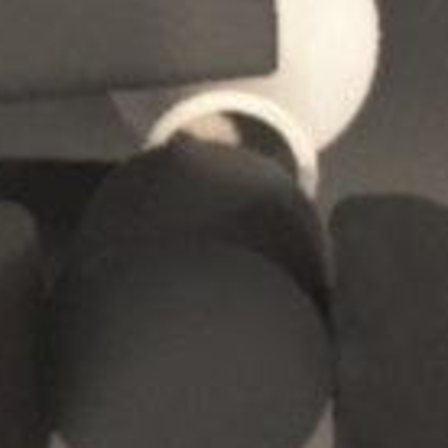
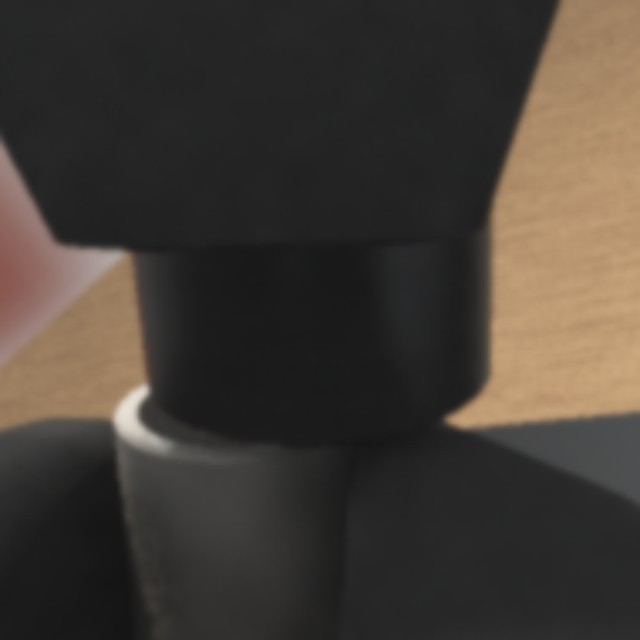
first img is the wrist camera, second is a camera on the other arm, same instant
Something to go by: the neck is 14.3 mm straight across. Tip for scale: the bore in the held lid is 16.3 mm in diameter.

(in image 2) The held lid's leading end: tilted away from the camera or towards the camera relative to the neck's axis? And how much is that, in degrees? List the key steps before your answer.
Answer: If it were straight, the held lid would be seen about 68° from end-on
It's seen about 67° from end-on
Its rear end leans 68 - 67 = 1° towards the camera, so its leading end points away from the camera
Final answer: Away, 1°

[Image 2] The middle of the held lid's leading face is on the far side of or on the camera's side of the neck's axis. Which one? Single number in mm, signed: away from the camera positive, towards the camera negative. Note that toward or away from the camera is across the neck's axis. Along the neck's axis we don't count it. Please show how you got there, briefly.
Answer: Image 2: leading end at (320,372), neck at (233,406)
Image 1: leading end at (202,254), neck at (227,177)
Let g be the gap along the axis, d the offset away from image 2's camera, and s the offset to the right in image 2
s ≈ 5.2 mm
In image 2 it looks 1.7 mm out along the axis: 0.92 g + 0.4 d - 0.01 s = 1.7
In image 1 it looks -1.5 mm across the axis (right is positive): 0.98 d + 0.19 s = -1.5
Solving: g = 3.0 mm, d = -2.5 mm
Final answer: -2.5

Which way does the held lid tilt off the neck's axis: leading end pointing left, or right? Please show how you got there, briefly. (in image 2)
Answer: Leading end at (320,372)
10 mm back along its center line: (311,204)
If it were straight, that would be at (316,203)
The difference has a component of 5.7 px left
At about 18.3 px/mm, that's 5.7 / 18.3 = 0.3 mm
Its rear end leans asin(0.3 / 10) = 2° that way, so its leading end points right
Final answer: Right
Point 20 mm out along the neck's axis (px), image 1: (218,295)
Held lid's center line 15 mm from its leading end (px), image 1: (187,346)
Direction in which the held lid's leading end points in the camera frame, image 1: [-0.02, -0.38, 0.92]
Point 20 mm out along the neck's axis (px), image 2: (216,66)
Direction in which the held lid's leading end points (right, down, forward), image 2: [0.03, 0.90, 0.44]
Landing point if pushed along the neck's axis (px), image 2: (321,420)
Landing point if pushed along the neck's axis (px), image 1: (204,238)
